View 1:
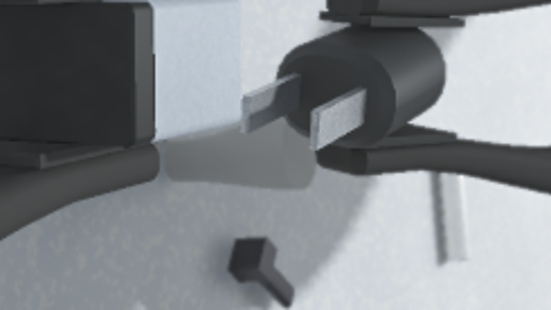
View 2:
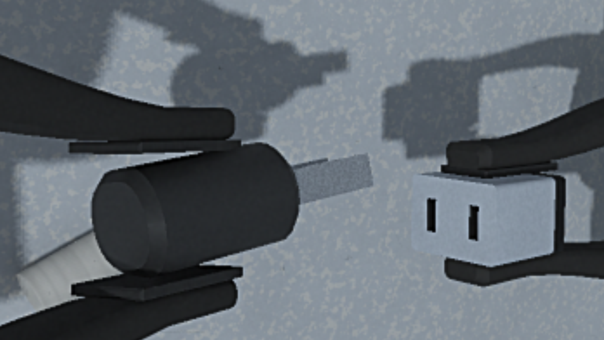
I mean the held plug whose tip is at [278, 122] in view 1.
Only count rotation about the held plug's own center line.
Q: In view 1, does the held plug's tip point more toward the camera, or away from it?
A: Toward

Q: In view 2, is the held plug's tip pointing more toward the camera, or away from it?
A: Away

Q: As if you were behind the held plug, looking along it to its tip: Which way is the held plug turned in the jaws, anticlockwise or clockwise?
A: Anticlockwise
